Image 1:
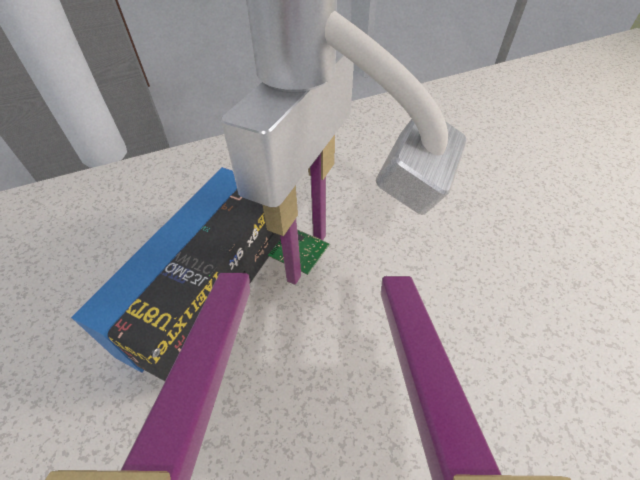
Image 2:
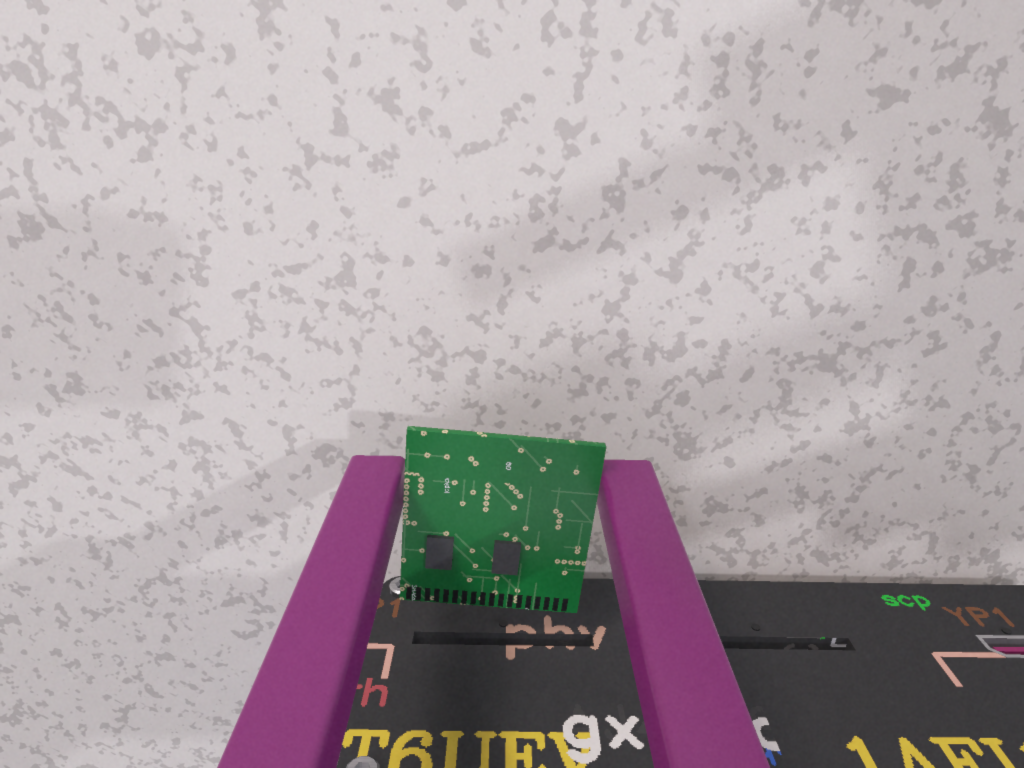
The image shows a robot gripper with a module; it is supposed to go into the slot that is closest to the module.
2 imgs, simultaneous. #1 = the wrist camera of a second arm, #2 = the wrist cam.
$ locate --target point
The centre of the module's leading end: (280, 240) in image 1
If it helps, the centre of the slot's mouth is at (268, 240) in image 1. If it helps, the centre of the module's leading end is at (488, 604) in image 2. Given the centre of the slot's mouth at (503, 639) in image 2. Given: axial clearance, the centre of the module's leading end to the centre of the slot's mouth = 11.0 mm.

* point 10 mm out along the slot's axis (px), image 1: (277, 243)
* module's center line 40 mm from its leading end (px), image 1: (317, 258)
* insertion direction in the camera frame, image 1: [-0.90, -0.33, 0.28]
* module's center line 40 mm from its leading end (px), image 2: (506, 444)
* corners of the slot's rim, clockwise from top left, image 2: (413, 631), (592, 634), (594, 646), (411, 643)
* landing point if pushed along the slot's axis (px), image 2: (488, 642)
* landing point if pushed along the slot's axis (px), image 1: (269, 237)
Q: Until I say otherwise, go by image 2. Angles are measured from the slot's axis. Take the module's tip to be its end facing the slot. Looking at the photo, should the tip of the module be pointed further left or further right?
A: It should be pointed further right.
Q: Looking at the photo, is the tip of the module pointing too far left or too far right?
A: It's pointing too far left.
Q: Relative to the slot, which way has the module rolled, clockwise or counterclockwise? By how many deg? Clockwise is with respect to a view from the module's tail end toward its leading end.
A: 0 degrees
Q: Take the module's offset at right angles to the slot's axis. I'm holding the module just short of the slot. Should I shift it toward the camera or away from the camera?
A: I should shift it away from the camera.
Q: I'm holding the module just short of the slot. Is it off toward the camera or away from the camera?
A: It's off toward the camera.
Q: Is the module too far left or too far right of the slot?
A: left
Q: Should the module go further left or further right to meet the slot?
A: right
